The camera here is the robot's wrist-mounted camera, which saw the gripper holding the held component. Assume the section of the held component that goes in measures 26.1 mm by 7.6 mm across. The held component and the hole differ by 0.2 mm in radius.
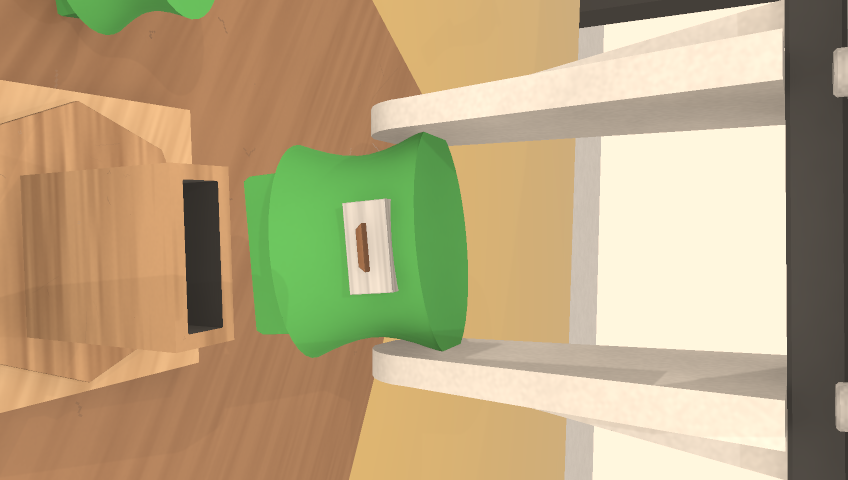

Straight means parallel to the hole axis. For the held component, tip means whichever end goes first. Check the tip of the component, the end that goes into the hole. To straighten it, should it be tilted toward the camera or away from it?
Away from it
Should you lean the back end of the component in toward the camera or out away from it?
toward
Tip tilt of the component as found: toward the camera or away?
As found, the tip is tilted 7.2° toward the camera.
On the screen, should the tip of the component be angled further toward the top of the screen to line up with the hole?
Yes
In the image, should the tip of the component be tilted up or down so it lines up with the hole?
up
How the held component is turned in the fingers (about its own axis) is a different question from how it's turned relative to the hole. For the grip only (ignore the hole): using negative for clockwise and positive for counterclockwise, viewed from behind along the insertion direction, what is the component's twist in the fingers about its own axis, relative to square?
2.2°
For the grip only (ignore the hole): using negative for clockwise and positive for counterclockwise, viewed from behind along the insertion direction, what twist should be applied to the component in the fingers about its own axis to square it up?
-2.2°
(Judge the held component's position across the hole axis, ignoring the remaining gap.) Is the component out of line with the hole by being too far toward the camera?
No
